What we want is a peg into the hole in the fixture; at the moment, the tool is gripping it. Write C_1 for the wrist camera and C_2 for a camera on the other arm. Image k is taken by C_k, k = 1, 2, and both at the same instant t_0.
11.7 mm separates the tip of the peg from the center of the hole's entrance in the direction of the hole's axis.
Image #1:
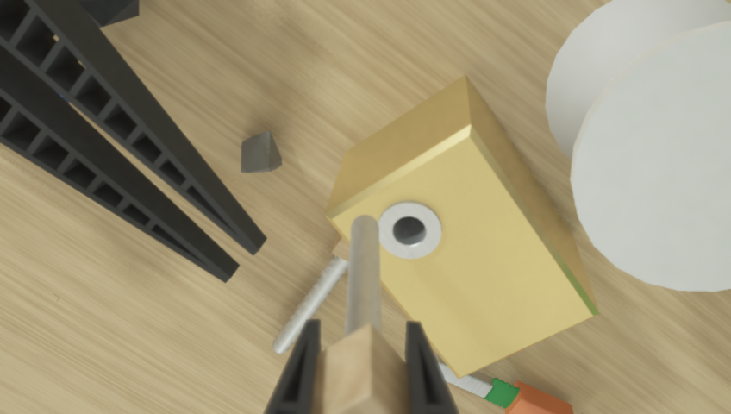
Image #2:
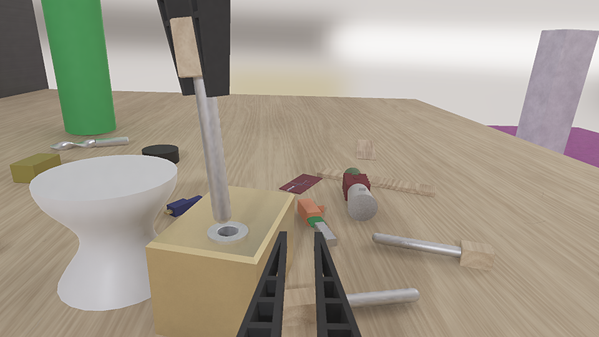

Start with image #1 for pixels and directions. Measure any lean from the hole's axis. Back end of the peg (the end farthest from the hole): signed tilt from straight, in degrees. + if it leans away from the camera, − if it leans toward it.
-3°
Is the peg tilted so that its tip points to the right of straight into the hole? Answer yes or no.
no
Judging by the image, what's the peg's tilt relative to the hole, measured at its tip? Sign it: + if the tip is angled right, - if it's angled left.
-5°
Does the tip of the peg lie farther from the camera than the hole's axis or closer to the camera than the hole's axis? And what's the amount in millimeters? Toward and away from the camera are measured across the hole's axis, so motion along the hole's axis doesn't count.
7.3 mm closer
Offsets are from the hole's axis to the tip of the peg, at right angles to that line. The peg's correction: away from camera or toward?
Away from the camera.
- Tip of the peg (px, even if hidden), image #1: (365, 222)
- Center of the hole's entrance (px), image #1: (409, 231)
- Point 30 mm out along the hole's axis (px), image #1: (403, 291)
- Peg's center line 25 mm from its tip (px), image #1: (364, 270)
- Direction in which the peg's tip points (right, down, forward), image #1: [0.01, -0.41, 0.91]
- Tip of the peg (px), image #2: (223, 222)
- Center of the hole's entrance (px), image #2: (227, 230)
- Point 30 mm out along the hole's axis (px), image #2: (225, 168)
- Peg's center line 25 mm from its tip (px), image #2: (215, 163)
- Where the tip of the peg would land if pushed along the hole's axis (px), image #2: (224, 248)
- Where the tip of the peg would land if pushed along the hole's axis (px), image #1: (369, 202)
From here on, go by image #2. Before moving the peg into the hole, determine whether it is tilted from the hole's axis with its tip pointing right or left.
Right
